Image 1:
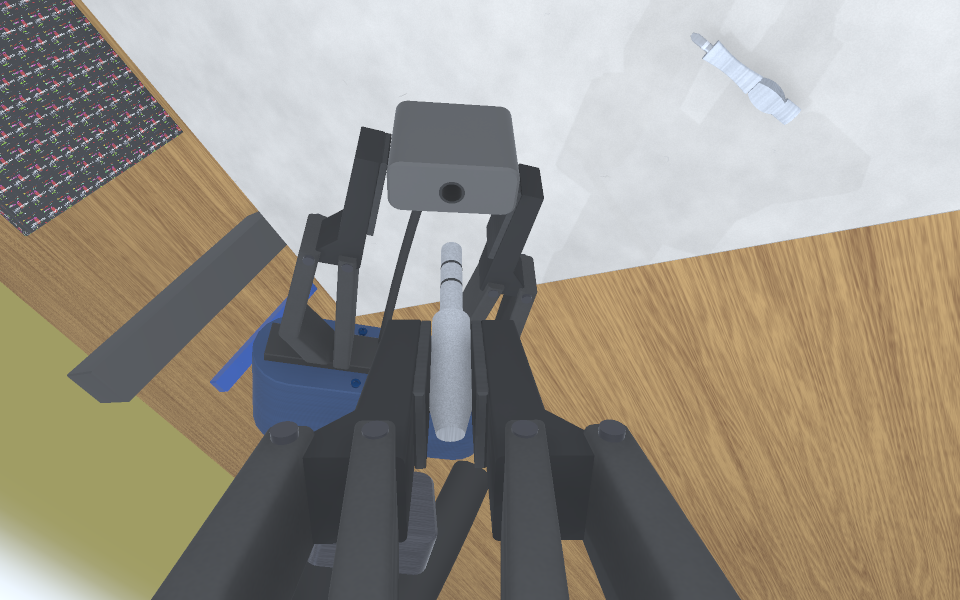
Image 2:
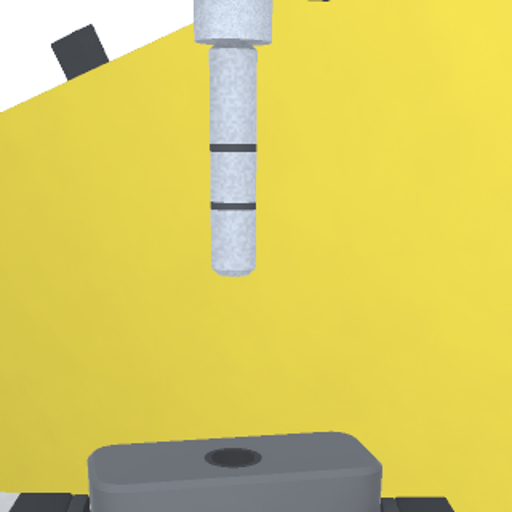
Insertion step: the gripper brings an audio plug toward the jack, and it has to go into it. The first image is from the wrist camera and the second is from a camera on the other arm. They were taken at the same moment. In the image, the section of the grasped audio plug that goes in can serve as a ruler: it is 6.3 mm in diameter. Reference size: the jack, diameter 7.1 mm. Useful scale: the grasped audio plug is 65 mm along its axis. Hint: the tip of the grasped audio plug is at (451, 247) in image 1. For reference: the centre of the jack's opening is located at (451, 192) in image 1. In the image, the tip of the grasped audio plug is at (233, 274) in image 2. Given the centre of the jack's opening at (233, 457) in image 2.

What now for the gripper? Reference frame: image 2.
It's lined up and straight, so slide it straight in.
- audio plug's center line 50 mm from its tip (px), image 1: (450, 381)
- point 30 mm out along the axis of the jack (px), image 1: (451, 251)
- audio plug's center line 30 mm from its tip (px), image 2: (233, 42)
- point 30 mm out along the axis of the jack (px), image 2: (233, 259)
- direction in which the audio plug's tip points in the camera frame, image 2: [-0.01, 0.93, 0.36]
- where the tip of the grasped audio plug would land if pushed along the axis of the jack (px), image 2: (233, 458)
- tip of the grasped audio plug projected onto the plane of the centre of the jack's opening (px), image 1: (451, 193)

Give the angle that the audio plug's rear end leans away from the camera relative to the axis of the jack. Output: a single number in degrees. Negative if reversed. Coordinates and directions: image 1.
0
